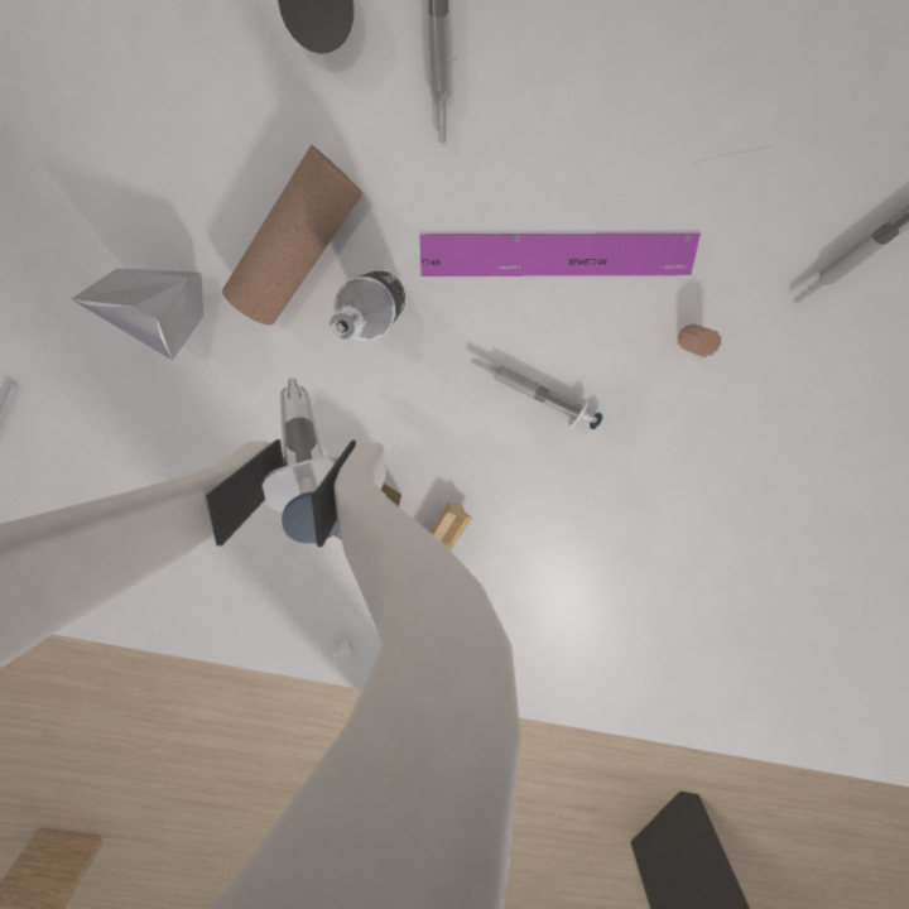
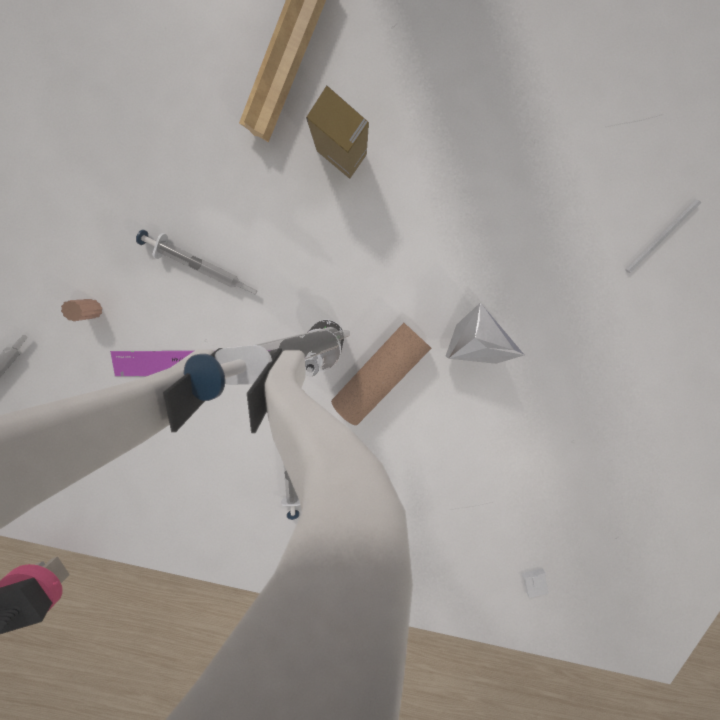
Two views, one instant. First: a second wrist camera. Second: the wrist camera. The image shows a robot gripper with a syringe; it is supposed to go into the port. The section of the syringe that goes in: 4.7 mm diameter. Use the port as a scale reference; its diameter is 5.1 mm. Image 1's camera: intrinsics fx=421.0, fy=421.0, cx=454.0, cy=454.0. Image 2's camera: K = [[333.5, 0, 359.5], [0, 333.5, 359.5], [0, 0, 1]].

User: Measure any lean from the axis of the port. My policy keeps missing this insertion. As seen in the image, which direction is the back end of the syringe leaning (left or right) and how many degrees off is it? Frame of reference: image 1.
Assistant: Right, 21 degrees
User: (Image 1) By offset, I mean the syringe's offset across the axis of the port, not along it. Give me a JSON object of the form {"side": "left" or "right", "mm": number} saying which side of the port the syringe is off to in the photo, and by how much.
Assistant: {"side": "left", "mm": 21.1}
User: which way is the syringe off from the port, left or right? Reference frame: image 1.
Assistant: left
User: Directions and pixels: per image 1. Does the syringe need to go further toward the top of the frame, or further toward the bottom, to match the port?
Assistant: Further toward the top
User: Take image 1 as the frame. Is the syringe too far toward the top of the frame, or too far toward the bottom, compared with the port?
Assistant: Too far toward the bottom
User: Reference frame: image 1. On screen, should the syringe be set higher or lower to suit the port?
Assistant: higher
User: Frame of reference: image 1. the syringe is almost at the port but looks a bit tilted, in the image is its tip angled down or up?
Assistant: its tip is angled up.
